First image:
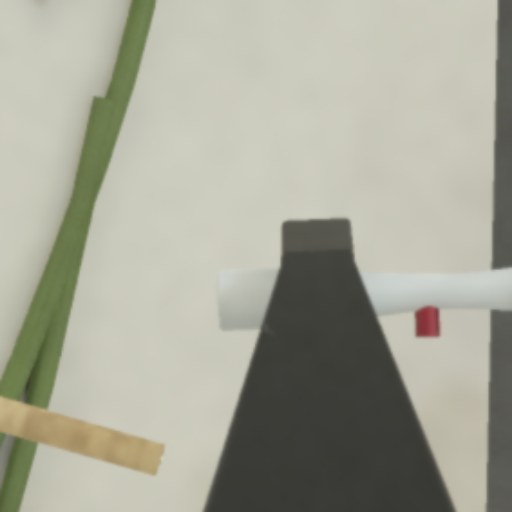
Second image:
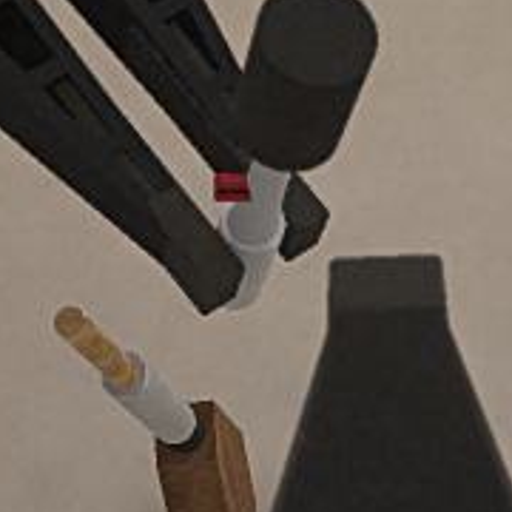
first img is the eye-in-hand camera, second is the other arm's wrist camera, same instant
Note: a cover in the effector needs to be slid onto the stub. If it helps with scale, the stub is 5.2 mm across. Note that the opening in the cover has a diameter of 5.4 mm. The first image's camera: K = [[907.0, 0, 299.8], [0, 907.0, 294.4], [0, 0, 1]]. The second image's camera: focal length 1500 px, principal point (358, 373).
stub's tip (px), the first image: (160, 460)
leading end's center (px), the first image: (219, 300)
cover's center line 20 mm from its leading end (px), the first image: (347, 295)
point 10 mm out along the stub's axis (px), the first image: (220, 477)
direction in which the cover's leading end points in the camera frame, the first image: [-1.00, 0.04, 0.02]
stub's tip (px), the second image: (69, 321)
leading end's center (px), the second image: (232, 282)
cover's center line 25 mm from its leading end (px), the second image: (256, 211)
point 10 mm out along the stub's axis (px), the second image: (50, 303)
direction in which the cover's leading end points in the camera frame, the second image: [-0.22, 0.35, 0.91]
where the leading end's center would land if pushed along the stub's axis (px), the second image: (234, 285)
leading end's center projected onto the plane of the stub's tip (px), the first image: (209, 297)
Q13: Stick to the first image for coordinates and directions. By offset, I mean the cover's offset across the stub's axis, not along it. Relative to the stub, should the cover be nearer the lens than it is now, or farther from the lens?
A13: Farther
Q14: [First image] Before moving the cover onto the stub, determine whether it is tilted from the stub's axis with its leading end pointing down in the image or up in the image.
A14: down
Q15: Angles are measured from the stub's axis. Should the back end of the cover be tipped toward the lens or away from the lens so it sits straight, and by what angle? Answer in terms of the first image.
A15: Away from the lens, 7°
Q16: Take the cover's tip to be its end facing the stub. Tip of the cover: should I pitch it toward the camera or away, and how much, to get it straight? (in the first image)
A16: Toward, 7°
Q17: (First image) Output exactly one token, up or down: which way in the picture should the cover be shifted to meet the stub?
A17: down
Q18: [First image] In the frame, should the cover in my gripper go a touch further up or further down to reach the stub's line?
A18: down
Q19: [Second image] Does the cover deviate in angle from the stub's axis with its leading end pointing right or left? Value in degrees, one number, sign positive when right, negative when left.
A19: -19
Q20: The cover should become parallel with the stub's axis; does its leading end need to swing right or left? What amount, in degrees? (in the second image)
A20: 19° right
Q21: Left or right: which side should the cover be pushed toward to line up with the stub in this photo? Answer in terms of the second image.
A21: left
